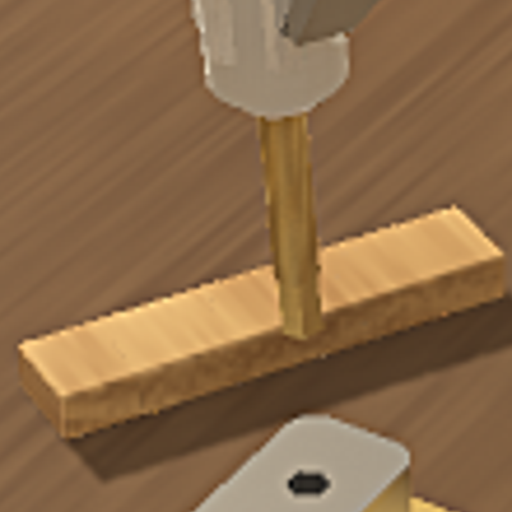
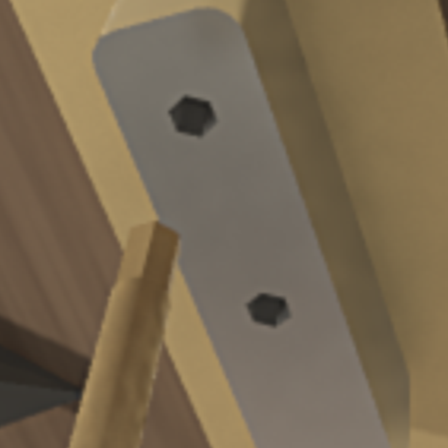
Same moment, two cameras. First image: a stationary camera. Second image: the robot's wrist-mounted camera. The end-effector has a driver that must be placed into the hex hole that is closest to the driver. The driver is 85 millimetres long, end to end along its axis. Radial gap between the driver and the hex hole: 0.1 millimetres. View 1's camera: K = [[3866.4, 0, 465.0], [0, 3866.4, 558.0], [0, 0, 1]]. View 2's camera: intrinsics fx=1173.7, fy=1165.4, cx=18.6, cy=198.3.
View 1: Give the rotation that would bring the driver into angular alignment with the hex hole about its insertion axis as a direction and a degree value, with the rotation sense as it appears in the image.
anticlockwise 22 deg

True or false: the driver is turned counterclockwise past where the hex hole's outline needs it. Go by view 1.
False

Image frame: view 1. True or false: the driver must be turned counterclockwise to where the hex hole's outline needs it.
True

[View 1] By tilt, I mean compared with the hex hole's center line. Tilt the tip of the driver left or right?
Left

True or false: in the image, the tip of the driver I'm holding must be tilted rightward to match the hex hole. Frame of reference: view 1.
False

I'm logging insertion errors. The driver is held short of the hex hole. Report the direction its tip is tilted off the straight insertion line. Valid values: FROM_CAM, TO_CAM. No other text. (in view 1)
FROM_CAM

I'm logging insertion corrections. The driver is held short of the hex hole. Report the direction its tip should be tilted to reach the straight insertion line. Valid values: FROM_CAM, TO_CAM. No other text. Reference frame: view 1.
TO_CAM
